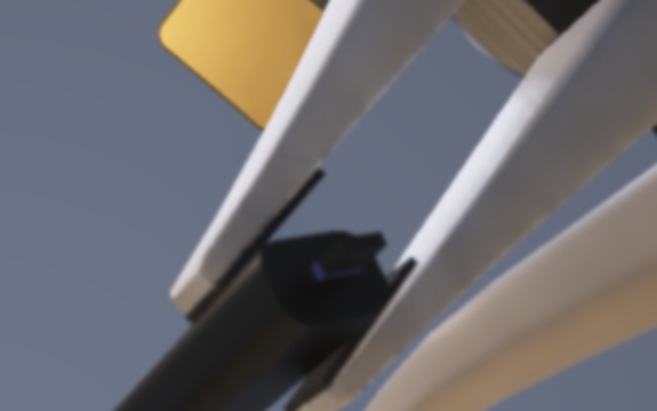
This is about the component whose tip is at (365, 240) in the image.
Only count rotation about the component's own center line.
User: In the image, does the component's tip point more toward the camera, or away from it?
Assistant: Toward
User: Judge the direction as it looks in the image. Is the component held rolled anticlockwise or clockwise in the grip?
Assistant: Clockwise
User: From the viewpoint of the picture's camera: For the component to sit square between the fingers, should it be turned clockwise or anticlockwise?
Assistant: Anticlockwise
